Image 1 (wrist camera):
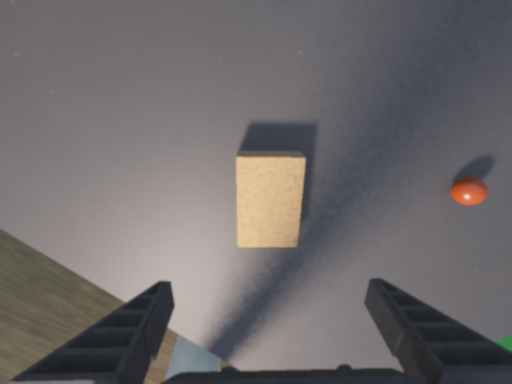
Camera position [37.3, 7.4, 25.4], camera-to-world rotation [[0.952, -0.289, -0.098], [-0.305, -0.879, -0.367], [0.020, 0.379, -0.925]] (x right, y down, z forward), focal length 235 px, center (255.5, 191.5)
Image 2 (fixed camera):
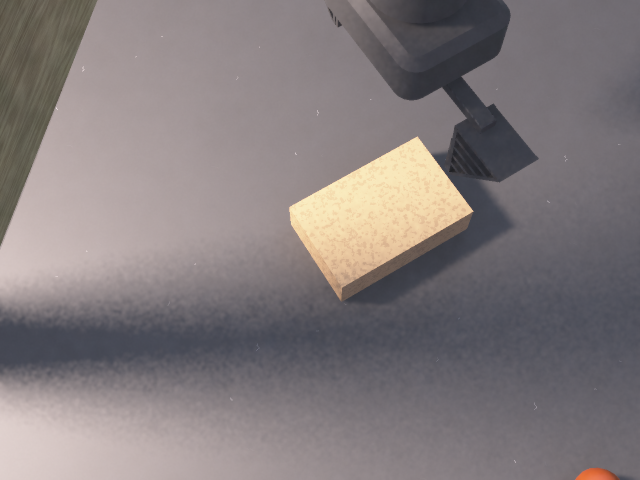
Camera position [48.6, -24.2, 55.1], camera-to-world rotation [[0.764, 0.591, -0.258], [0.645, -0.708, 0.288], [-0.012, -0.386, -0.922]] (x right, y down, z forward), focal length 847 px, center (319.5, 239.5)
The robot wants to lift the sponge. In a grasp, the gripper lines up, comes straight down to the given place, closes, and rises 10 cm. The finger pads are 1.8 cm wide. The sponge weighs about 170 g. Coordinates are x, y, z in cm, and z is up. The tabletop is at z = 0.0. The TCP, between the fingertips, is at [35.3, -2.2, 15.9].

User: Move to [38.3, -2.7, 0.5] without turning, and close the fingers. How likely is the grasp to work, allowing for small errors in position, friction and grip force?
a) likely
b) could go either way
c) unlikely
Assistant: c

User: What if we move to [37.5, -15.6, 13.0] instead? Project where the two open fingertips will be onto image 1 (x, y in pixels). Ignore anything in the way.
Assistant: [277, 375] and [398, 372]

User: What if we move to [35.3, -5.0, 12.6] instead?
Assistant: [205, 286] and [350, 284]
